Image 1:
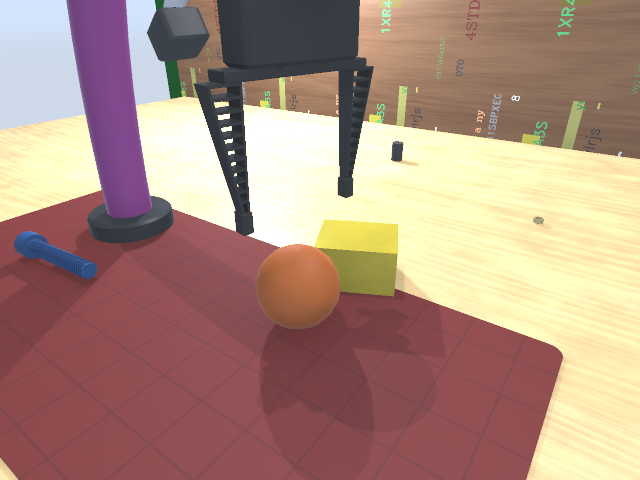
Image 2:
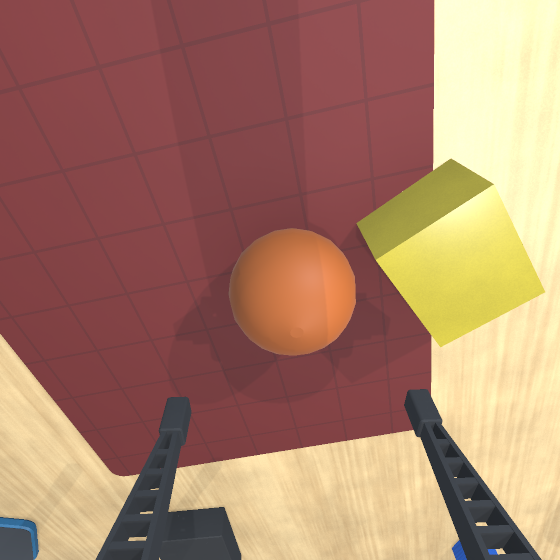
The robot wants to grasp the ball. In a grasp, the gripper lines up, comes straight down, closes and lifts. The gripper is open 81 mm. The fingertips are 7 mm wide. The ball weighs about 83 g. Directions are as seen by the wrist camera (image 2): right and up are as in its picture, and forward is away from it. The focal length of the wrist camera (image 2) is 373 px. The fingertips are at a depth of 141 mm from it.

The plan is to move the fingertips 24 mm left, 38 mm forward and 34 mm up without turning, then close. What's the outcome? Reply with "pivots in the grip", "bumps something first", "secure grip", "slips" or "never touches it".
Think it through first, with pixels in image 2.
Open fingertips: [159, 306] and [328, 302]
Their height above the table: 45 mm
Way in: a finger hits the ball at [334, 324].
Answer: bumps something first

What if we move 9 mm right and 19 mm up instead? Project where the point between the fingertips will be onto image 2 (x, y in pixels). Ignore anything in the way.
[323, 351]
